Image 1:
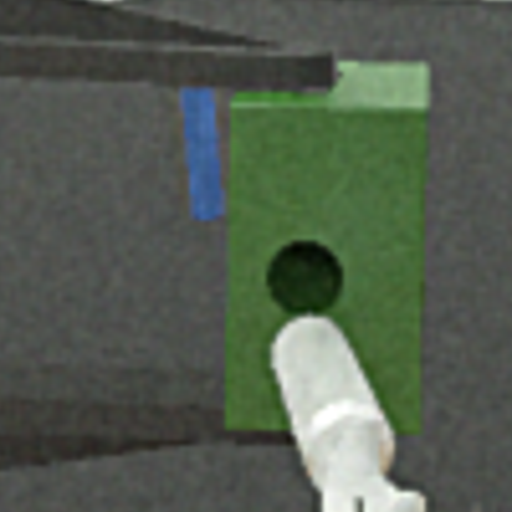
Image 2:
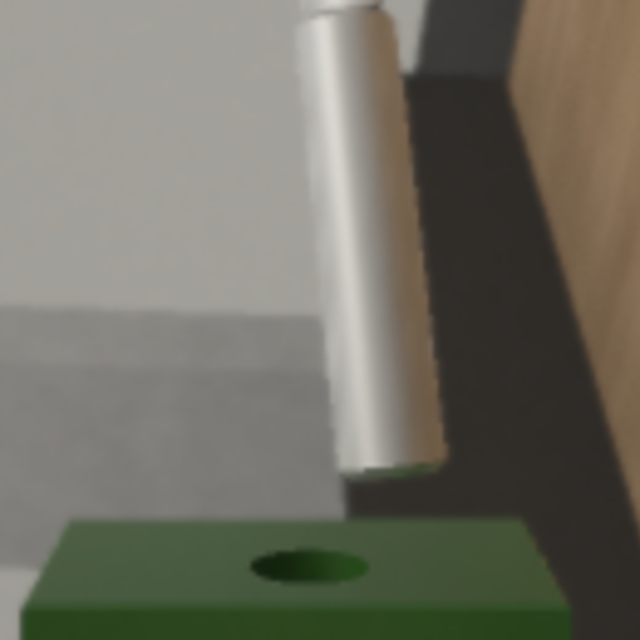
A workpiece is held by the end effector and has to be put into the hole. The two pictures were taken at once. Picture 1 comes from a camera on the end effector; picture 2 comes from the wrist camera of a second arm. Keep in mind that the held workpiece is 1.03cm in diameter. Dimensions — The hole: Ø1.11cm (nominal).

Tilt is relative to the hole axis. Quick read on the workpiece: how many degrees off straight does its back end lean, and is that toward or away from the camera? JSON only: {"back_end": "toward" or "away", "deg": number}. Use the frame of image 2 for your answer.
{"back_end": "away", "deg": 10}
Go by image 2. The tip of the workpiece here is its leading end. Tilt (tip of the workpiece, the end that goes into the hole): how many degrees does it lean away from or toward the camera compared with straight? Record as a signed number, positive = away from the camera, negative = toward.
-10°
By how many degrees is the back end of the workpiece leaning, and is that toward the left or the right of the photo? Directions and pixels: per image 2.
6°, toward the left.
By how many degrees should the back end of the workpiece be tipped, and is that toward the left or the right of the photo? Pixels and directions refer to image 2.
6°, toward the right.
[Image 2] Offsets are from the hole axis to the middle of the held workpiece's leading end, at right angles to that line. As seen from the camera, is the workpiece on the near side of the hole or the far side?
far
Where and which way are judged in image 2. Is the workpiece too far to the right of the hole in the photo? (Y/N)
Y
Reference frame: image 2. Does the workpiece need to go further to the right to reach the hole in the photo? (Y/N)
N
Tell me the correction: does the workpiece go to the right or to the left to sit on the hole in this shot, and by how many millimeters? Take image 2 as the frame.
To the left, 7.8 millimeters
